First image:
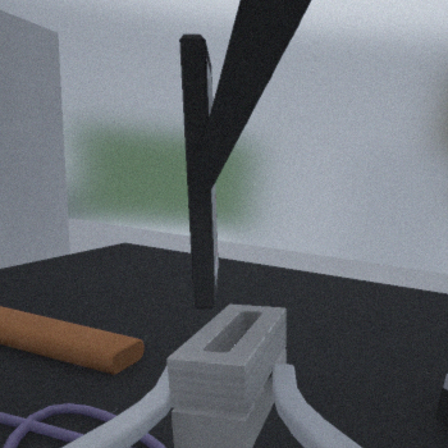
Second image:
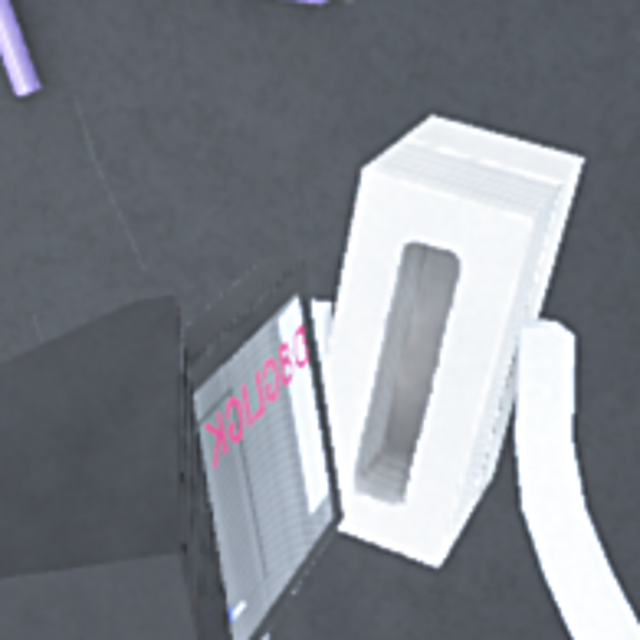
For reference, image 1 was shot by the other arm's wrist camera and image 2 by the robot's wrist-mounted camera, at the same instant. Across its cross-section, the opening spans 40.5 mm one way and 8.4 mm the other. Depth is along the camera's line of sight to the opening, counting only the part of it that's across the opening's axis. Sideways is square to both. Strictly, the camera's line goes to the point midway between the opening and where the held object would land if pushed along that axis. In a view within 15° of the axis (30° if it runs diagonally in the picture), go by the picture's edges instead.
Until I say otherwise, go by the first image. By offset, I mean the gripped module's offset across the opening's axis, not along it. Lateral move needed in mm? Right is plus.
9 mm
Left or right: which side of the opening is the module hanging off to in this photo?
left
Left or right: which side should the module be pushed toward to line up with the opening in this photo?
right
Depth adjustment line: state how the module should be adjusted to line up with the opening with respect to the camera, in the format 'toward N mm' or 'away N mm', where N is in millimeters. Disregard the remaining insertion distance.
toward 4 mm
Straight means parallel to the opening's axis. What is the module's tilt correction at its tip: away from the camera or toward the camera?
The tip needs 2° toward the camera.
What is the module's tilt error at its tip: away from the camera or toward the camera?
The tip is off by 2° away from the camera.
